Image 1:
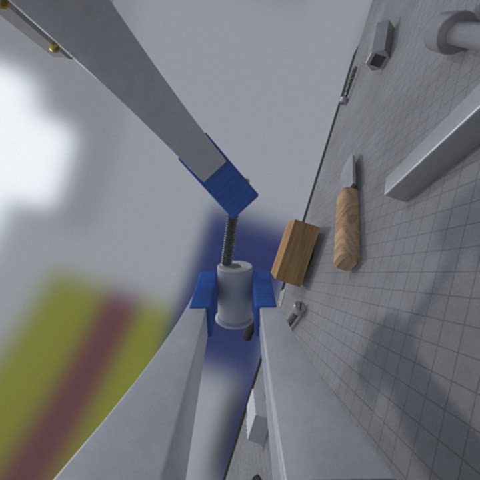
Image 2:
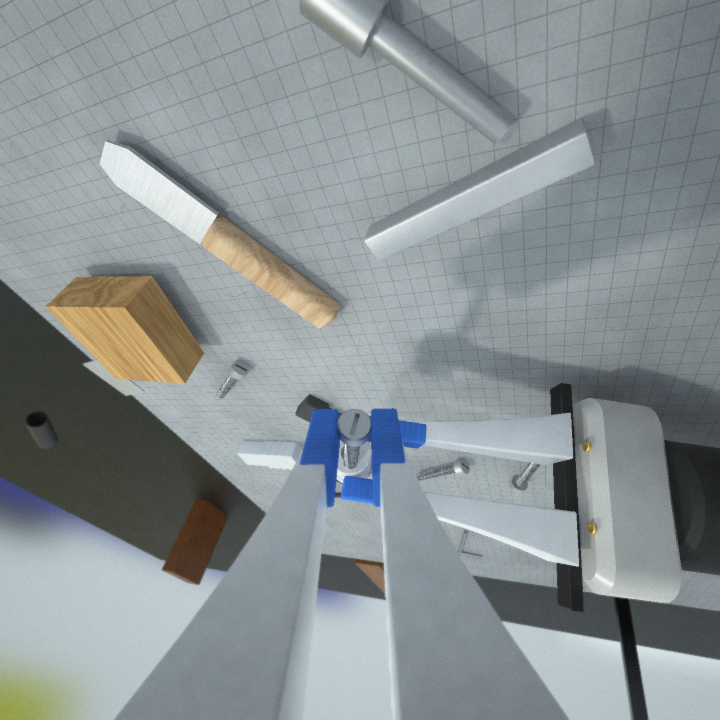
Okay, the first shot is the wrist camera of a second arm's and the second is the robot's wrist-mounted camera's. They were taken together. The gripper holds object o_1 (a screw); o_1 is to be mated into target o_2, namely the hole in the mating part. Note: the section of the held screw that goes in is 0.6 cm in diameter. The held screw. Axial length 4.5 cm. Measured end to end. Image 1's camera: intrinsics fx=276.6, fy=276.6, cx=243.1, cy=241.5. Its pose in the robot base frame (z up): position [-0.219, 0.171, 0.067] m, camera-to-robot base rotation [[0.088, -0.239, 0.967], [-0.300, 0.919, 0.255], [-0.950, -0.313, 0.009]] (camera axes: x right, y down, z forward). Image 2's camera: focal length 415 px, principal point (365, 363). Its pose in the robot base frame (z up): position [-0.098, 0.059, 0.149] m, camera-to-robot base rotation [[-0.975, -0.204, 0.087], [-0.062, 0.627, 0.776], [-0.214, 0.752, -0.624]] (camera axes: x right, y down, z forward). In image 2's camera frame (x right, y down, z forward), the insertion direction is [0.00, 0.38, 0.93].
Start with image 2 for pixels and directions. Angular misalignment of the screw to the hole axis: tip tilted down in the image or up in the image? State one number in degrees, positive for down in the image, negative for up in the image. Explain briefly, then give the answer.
Tip at (350, 462)
30 mm back along its center line: (353, 439)
If it were straight, that would be at (347, 449)
The difference has a component of 10.9 px up in the image
At about 2.82 px/mm, that's 10.9 / 2.82 = 3.9 mm
Its tail end leans asin(3.9 / 30) = 7° that way, so its tip points down in the image
Answer: 7
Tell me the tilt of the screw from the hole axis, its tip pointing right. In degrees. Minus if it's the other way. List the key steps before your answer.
Tip at (350, 462)
30 mm back along its center line: (353, 439)
If it were straight, that would be at (347, 449)
The difference has a component of 5.9 px right
At about 2.82 px/mm, that's 5.9 / 2.82 = 2.1 mm
Its tail end leans asin(2.1 / 30) = 4° that way, so its tip points left
Answer: -4
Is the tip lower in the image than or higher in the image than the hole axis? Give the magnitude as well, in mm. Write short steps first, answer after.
Tip at (350, 462), hole at (349, 452)
Gap along the axis ≈ 0.5 mm
Pushed straight in, it lands at (350, 463)
Its miss has a component of 10.7 px down in the image
Scale that way ≈ 2.39 px/mm
Offset = 10.7 / 2.39 = 4.5 mm
Answer: lower, 4.5 mm
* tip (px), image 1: (226, 265)
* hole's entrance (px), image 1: (234, 265)
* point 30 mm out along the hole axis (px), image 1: (234, 207)
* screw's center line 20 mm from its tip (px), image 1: (231, 227)
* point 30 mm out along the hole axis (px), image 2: (346, 437)
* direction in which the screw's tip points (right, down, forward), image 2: [-0.07, 0.49, 0.87]
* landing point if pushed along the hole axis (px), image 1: (226, 266)
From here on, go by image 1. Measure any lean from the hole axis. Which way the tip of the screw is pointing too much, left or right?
It points too much to the left.
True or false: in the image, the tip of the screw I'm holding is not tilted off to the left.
False
